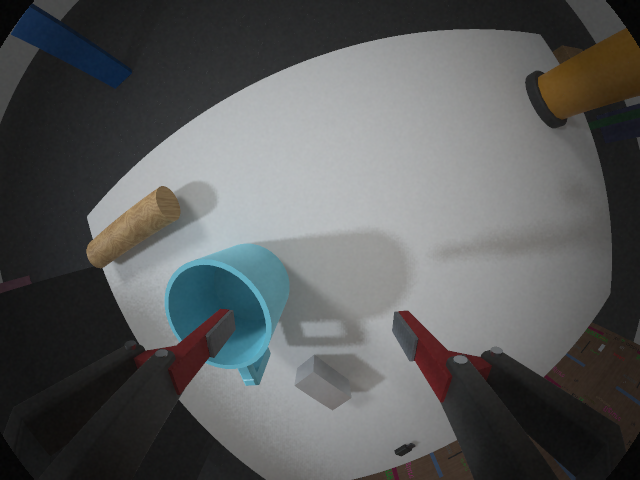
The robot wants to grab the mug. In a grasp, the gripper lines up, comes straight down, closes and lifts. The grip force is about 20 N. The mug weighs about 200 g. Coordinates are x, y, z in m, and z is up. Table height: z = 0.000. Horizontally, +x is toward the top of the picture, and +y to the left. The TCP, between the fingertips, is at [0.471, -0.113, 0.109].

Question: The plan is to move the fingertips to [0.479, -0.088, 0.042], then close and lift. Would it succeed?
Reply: Yes.

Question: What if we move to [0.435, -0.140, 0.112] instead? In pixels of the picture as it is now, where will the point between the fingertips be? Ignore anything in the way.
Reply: [364, 384]

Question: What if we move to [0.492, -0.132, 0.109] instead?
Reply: [355, 279]

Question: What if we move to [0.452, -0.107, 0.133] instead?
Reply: [295, 386]

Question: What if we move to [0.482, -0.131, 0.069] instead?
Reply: [344, 277]

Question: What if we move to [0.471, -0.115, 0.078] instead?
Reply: [317, 300]

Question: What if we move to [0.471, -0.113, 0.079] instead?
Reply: [314, 301]
